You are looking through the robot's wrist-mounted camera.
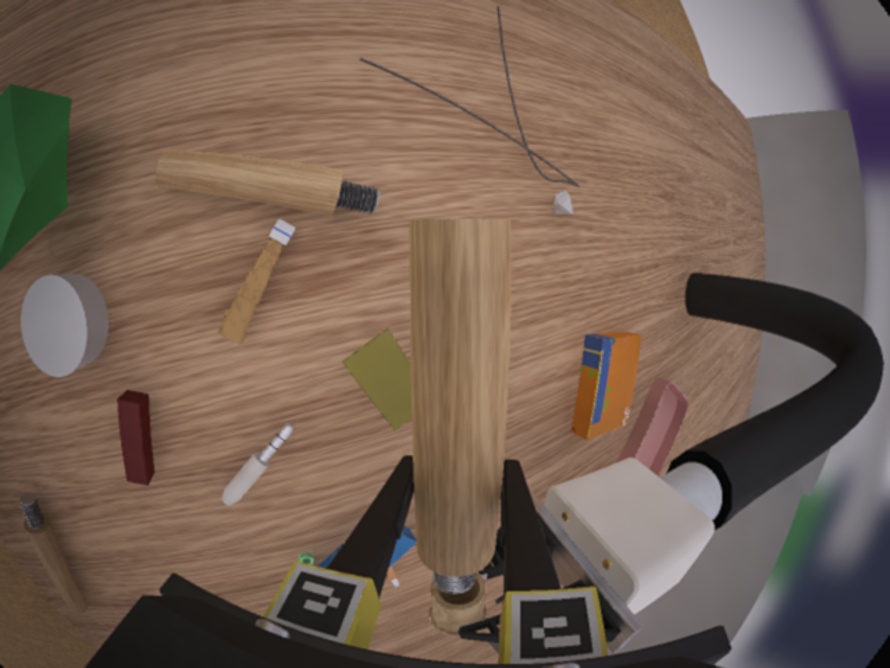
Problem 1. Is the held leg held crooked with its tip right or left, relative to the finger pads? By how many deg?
1° left

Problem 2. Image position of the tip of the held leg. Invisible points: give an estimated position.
(454, 577)

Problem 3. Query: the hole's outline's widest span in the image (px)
43

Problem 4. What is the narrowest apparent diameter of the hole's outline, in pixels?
33

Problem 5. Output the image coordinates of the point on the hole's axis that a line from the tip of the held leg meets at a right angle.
(459, 576)

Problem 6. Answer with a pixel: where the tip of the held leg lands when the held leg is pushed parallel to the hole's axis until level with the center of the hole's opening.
(454, 588)

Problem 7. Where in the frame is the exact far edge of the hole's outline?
(458, 571)

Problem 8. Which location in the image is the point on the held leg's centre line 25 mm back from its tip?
(456, 541)

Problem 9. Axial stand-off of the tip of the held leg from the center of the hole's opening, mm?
9.2 mm

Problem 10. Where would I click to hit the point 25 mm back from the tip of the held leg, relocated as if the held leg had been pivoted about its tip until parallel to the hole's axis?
(455, 540)

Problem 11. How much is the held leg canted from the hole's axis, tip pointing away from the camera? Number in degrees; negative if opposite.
1

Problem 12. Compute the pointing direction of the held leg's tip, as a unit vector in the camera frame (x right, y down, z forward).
[0.02, 0.95, 0.31]

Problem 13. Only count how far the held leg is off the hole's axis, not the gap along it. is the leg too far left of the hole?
yes

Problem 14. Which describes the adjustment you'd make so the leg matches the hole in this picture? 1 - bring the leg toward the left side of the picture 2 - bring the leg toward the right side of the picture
2
